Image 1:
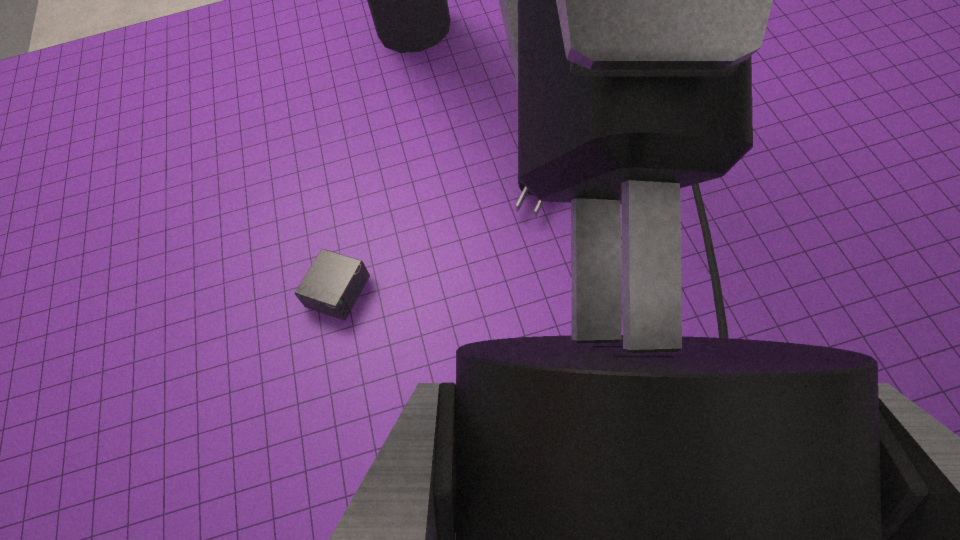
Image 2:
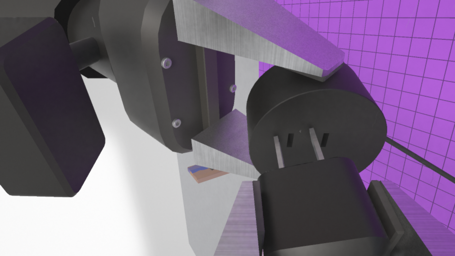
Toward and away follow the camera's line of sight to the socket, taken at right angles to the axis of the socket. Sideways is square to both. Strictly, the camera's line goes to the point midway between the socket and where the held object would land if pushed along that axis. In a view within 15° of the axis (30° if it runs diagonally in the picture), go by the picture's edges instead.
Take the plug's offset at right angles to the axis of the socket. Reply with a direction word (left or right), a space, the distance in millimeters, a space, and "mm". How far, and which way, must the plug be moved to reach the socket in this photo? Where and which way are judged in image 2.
right 4.2 mm
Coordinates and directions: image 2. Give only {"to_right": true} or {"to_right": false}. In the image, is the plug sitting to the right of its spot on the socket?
{"to_right": false}
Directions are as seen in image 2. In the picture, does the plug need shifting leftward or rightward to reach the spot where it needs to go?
It needs shifting rightward.
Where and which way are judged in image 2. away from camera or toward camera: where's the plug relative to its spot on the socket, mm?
toward camera, 3.7 mm
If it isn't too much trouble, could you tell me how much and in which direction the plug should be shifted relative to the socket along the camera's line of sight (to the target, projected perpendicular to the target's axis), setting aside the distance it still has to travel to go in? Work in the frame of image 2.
3.7 mm away from the camera
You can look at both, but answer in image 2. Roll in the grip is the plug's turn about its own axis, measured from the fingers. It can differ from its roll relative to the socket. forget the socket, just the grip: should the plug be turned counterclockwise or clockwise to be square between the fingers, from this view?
clockwise
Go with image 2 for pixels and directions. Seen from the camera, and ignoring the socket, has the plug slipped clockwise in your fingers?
No
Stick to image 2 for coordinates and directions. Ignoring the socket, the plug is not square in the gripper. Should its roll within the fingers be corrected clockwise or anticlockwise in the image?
Clockwise
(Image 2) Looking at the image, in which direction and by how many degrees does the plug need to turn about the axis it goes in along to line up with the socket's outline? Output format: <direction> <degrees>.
clockwise 17
